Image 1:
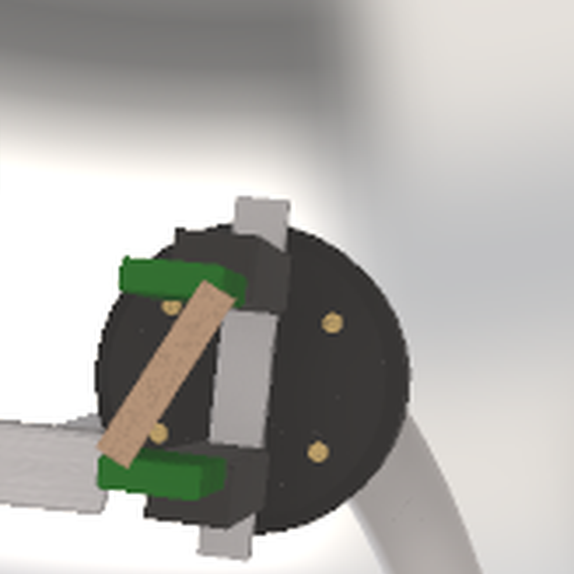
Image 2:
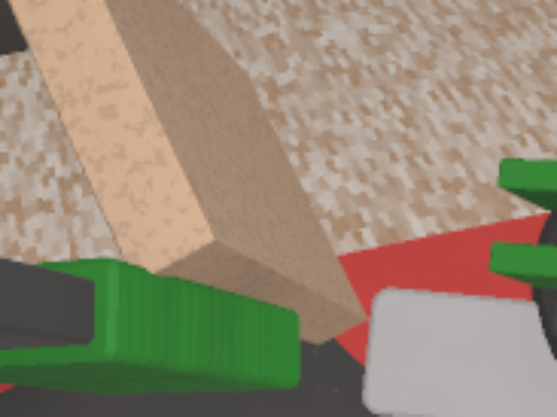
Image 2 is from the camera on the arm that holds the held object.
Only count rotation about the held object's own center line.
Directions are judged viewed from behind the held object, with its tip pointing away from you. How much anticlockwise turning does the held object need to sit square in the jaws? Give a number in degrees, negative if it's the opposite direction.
-26

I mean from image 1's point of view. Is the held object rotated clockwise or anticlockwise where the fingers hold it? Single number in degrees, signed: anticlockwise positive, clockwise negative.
-26

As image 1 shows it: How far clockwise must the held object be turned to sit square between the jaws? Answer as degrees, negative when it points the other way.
-26
